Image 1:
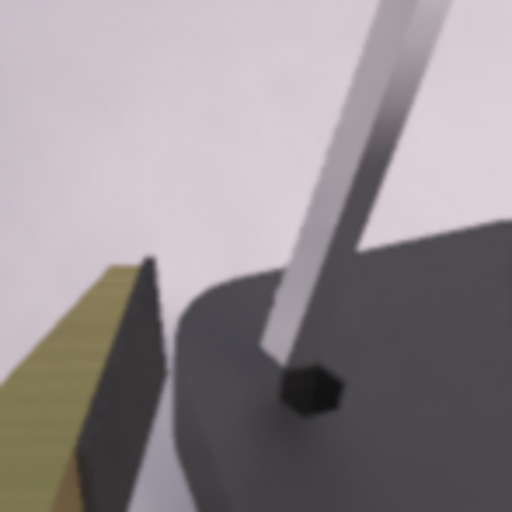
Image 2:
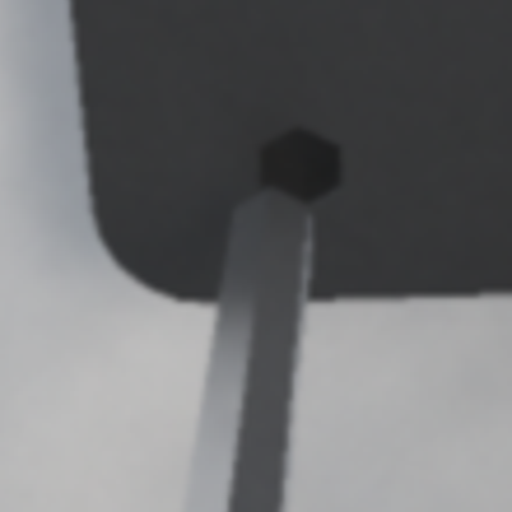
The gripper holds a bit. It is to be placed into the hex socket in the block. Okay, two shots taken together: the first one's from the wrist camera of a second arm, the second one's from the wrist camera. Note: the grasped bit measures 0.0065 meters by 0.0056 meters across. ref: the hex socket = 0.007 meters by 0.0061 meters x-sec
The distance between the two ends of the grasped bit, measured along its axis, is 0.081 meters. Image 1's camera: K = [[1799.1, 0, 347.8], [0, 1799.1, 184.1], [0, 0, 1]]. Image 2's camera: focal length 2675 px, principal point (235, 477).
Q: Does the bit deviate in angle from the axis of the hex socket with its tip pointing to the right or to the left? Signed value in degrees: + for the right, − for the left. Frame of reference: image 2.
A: +1.1
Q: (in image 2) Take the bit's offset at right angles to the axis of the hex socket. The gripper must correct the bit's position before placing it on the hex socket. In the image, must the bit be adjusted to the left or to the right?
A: To the right
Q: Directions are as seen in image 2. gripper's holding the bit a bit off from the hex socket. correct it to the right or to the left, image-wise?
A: to the right
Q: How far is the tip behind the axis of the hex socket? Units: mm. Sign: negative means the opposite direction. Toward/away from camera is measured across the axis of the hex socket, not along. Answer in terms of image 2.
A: +2
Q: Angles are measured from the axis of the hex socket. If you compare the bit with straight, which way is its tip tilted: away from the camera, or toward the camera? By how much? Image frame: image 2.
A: Away from the camera, 11.5 degrees
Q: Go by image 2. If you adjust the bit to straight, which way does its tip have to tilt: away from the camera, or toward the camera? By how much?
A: Toward the camera, 11.5 degrees
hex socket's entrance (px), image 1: (310, 389)
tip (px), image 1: (289, 345)
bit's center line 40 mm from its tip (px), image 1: (403, 33)
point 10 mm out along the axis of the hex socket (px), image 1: (317, 325)
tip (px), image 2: (273, 225)
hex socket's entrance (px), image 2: (300, 170)
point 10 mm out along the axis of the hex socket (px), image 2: (297, 235)
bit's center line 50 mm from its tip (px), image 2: (239, 491)
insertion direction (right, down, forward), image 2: [0.04, -0.57, 0.82]
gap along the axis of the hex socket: 5 mm
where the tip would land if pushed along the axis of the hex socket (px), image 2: (275, 192)
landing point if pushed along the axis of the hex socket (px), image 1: (286, 377)
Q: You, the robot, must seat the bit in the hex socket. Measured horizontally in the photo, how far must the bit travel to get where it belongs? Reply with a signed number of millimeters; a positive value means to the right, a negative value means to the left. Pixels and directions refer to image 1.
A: +3 mm
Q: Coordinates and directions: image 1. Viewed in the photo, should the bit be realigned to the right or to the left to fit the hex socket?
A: Right
